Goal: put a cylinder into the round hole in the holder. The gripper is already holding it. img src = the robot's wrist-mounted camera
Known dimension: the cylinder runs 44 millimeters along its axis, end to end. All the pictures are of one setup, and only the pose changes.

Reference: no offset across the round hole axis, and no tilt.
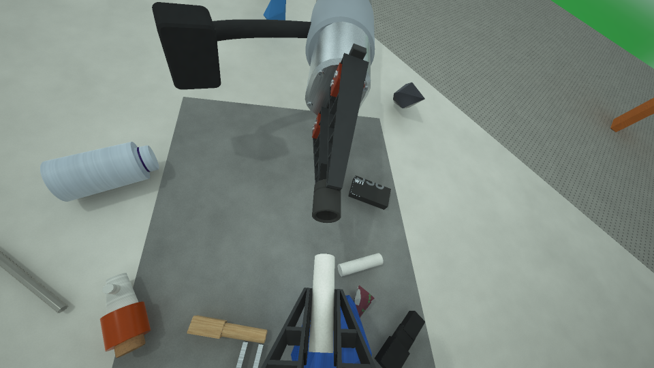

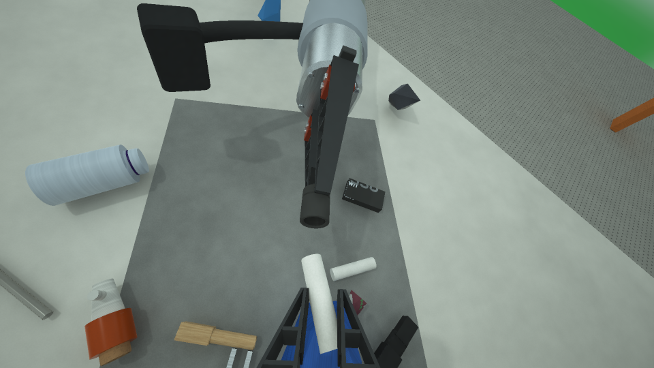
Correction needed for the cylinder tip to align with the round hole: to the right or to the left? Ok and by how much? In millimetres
0.4 mm right
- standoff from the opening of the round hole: 22.0 mm

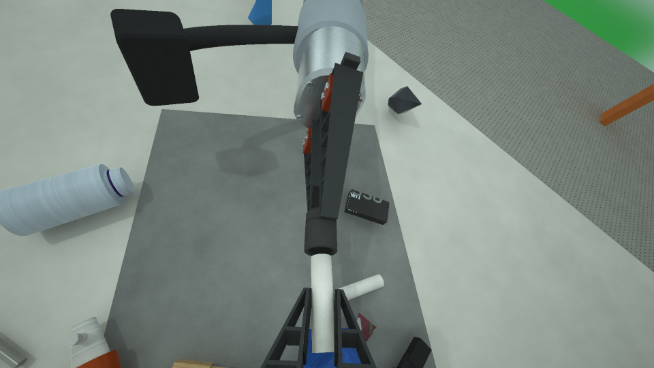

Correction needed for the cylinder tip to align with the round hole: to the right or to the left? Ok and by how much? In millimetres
0.2 mm left
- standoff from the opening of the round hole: 1.1 mm

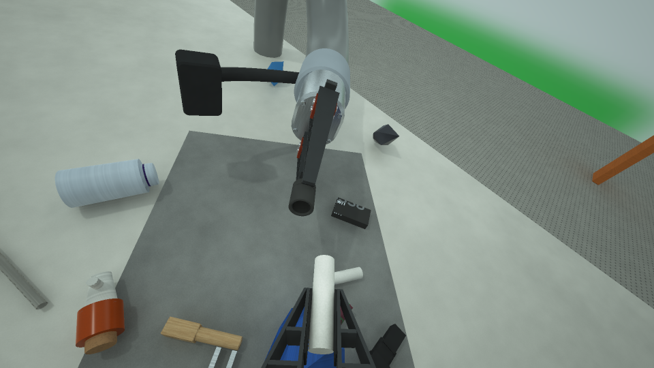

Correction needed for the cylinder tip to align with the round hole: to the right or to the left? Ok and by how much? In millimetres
18.5 mm left
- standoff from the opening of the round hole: 42.1 mm

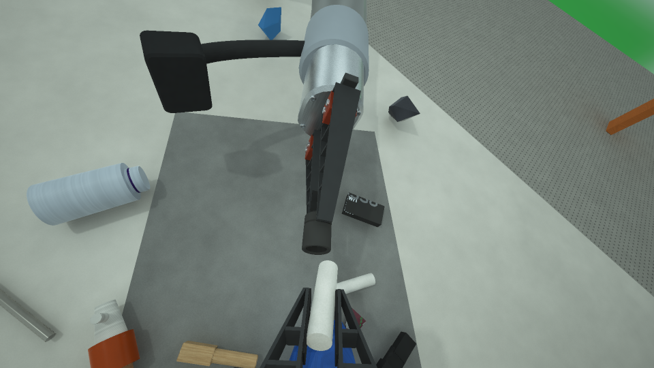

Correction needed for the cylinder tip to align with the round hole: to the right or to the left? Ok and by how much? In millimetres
7.9 mm left
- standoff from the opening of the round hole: 11.0 mm

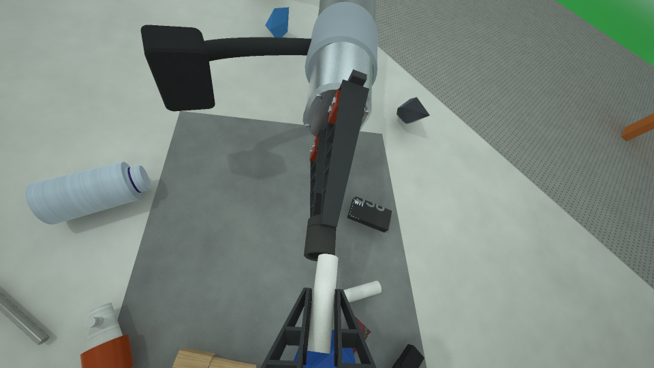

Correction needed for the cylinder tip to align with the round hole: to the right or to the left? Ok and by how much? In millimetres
5.2 mm left
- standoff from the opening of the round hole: 1.5 mm

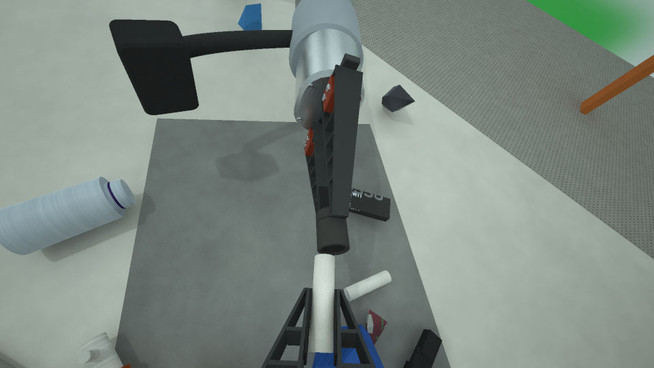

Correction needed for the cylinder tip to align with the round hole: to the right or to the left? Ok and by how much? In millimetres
5.3 mm right
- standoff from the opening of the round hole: 2.2 mm

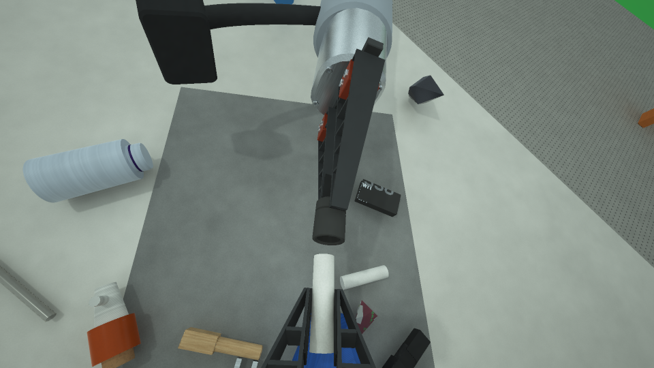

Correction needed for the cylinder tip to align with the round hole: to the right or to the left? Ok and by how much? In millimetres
1.6 mm right
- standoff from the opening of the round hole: 7.6 mm
